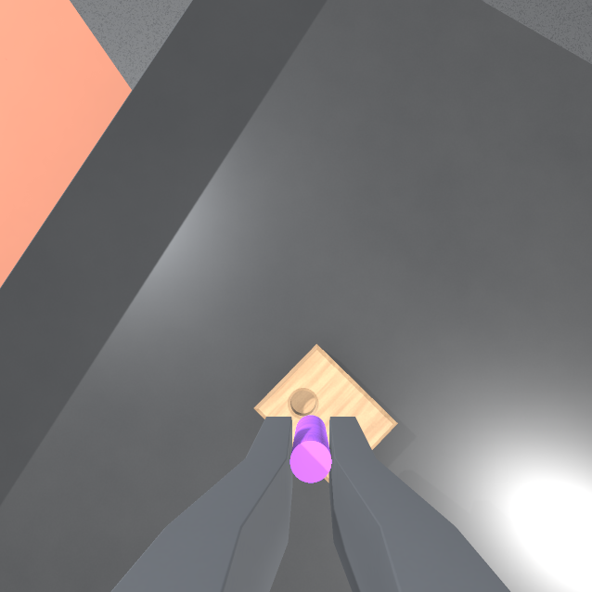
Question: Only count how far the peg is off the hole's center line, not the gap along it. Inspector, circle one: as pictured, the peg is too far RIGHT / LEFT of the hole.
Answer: Right
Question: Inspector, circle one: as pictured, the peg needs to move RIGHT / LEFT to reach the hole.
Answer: Left
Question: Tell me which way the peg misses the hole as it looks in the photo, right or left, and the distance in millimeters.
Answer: Right, 3.6 millimeters
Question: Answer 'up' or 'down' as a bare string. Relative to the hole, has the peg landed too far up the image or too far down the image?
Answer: down
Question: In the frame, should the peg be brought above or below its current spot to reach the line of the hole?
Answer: Above
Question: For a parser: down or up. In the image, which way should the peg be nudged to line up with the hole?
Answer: up
